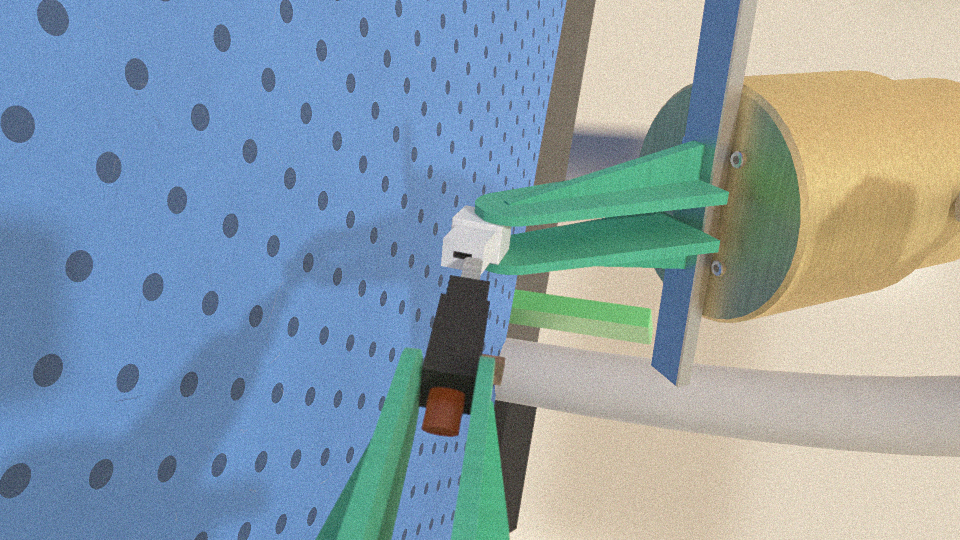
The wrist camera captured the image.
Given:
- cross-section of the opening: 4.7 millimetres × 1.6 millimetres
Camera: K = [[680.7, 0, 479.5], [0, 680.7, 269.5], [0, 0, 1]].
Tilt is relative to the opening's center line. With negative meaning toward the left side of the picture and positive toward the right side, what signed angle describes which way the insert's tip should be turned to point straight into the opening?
+9°
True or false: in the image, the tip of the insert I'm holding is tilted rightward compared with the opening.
False
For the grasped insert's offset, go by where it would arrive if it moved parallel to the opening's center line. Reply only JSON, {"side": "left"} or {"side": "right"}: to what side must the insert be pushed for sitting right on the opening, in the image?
{"side": "left"}
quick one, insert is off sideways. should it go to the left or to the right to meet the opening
to the left
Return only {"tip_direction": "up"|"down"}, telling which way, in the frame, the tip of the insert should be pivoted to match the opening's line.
{"tip_direction": "down"}
